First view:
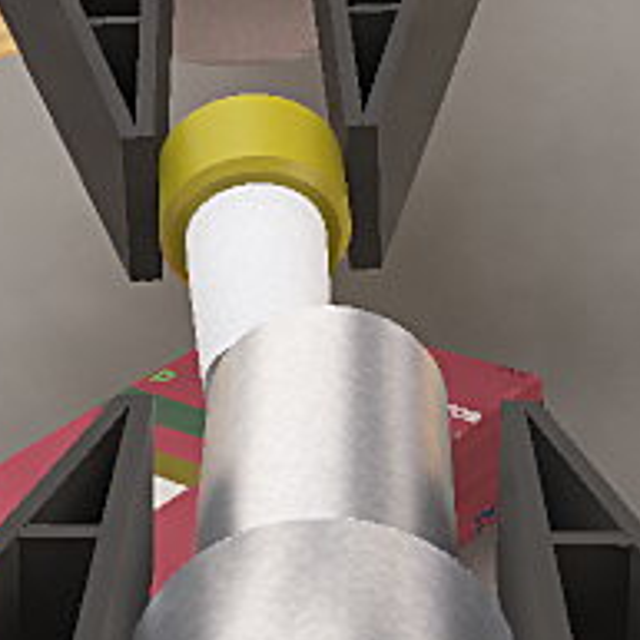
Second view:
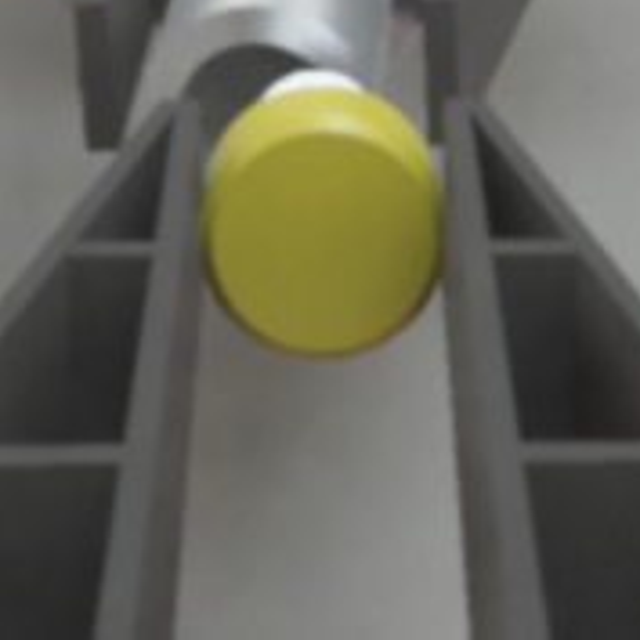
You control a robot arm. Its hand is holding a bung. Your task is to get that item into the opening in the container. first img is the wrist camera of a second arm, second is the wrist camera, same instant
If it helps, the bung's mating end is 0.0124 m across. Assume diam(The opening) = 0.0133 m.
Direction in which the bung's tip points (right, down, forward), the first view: [0.09, 0.53, -0.84]
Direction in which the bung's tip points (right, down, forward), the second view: [-0.05, -0.05, 1.00]
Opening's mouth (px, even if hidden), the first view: (327, 409)
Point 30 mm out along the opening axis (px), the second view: (220, 291)
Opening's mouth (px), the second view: (258, 118)
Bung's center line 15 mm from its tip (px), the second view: (319, 185)
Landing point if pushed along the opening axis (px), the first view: (266, 410)
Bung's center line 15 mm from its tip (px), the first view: (258, 266)
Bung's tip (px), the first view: (267, 384)
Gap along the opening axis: 3.8 mm
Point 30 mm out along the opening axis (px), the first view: (330, 228)
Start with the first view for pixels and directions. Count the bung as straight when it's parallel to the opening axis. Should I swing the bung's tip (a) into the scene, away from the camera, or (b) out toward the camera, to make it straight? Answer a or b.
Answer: b
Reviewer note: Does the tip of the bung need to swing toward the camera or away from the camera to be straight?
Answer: The tip needs to swing 10° toward the camera.
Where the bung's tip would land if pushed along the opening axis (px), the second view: (319, 119)
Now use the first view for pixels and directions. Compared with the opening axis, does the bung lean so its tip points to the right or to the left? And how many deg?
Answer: Right, 5°
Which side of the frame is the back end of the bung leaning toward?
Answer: Left
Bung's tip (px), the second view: (316, 137)
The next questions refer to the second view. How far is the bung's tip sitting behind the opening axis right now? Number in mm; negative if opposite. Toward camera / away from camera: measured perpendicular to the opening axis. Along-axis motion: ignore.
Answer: -1.0
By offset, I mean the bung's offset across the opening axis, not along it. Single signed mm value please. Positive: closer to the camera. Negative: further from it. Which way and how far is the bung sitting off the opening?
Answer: 1.0
